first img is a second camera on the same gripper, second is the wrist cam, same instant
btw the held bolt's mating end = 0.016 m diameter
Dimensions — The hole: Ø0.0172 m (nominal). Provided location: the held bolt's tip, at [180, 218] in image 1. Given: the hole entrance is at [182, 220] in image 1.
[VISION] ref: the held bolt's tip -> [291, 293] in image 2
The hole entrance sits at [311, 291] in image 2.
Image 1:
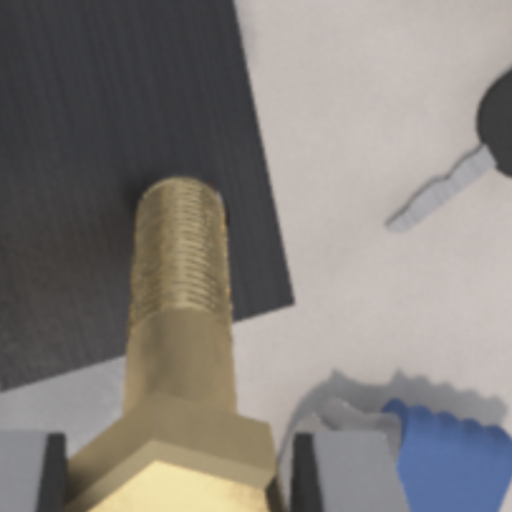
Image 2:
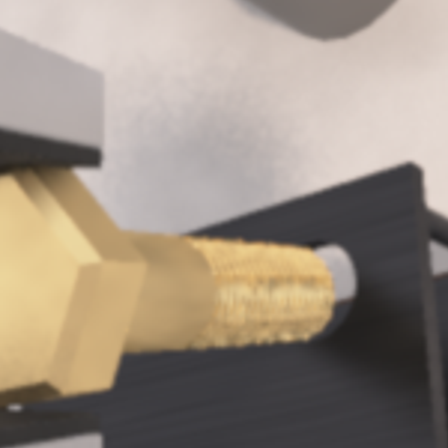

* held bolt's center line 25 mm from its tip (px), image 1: [180, 282]
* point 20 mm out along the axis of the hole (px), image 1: [208, 237]
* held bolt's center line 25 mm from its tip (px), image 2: [232, 292]
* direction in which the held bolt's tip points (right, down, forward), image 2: [0.41, -0.02, 0.91]
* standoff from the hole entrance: 0.4 cm
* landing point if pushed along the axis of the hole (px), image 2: [305, 299]
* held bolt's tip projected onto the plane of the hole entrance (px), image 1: [175, 215]
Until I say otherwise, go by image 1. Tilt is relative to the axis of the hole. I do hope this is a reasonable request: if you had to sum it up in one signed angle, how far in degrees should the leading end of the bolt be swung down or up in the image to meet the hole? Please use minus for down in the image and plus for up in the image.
-16°
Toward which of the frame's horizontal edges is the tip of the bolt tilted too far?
Toward the top edge
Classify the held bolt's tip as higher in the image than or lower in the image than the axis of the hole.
higher
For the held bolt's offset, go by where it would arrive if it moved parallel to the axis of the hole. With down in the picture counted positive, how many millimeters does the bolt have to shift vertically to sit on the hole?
1 mm
